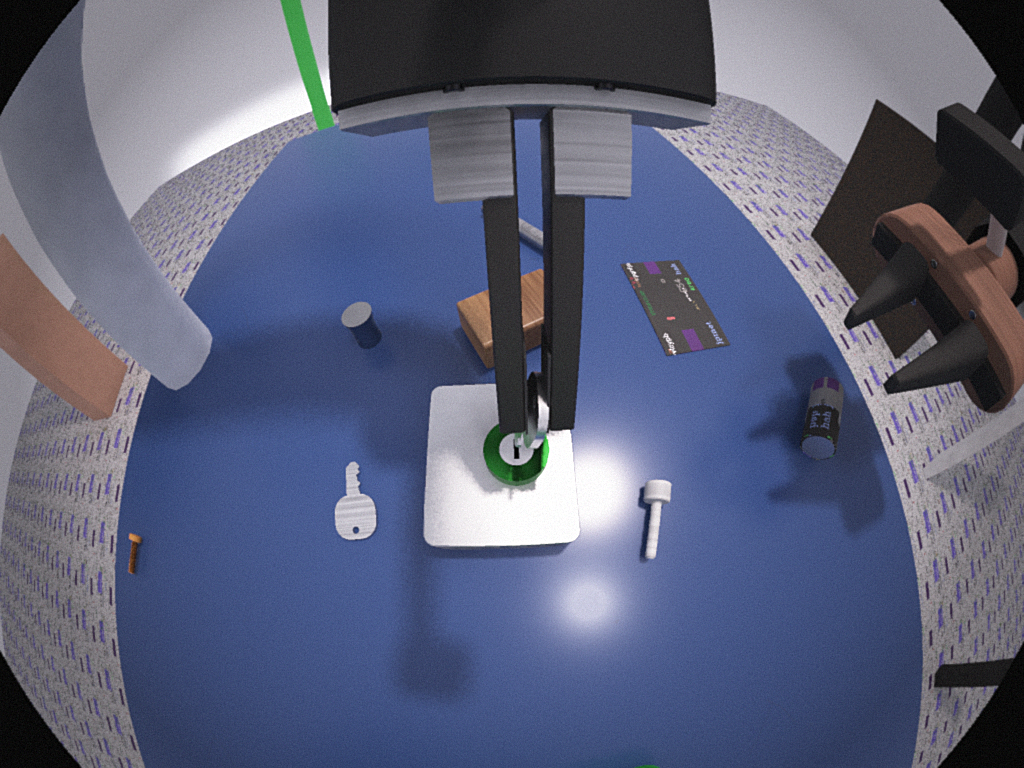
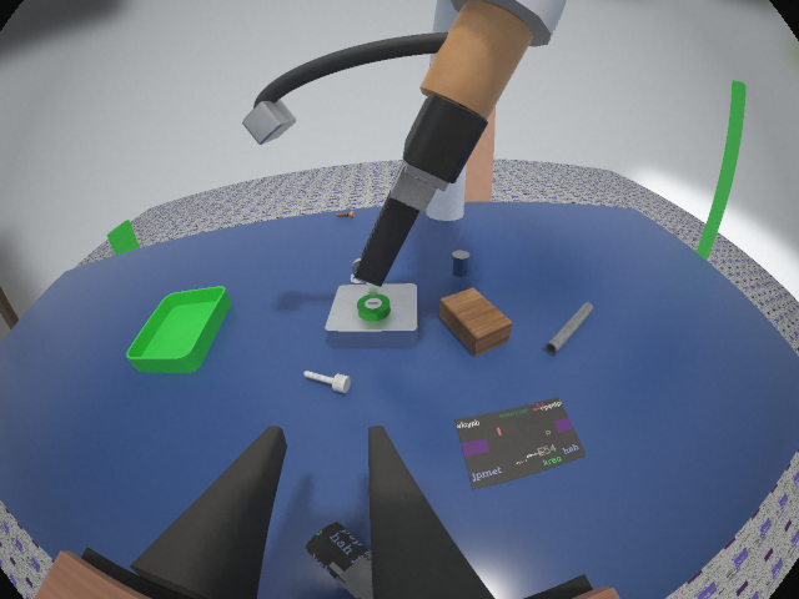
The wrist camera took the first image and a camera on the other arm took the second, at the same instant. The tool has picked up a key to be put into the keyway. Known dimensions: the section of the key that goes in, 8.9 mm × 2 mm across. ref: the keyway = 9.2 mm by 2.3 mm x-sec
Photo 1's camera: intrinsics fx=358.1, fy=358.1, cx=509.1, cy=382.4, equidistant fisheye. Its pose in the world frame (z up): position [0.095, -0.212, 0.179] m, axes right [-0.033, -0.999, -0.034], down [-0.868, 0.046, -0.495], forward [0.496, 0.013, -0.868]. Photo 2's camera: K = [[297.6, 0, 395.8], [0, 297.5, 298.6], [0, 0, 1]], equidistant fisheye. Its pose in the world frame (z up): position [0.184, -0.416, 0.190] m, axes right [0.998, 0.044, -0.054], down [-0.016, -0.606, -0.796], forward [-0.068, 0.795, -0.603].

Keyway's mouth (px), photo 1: (516, 448)
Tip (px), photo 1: (516, 440)
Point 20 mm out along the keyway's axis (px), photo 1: (515, 432)
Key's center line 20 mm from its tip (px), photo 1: (527, 422)
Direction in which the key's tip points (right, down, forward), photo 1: [-0.17, 0.48, 0.86]
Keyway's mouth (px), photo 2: (373, 303)
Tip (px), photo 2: (373, 296)
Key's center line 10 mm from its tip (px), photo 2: (371, 288)
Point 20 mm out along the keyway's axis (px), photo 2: (370, 284)
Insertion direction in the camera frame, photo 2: [0.05, 0.80, 0.60]
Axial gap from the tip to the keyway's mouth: 7.8 mm
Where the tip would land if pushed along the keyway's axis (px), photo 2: (374, 303)
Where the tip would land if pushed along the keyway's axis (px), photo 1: (517, 447)
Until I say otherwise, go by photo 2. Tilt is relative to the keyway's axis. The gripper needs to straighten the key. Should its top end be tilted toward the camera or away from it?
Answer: away
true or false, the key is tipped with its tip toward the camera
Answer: false
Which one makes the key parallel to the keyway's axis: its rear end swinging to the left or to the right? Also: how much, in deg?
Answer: Right, 3°
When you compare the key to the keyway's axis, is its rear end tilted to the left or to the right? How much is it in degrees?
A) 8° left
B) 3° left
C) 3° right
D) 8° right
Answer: B
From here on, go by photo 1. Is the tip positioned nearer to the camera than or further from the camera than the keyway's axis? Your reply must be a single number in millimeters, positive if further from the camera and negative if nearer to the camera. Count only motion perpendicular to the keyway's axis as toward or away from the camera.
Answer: 0.8
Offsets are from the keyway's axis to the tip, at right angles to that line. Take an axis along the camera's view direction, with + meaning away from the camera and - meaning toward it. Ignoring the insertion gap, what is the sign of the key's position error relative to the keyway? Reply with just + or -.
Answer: +
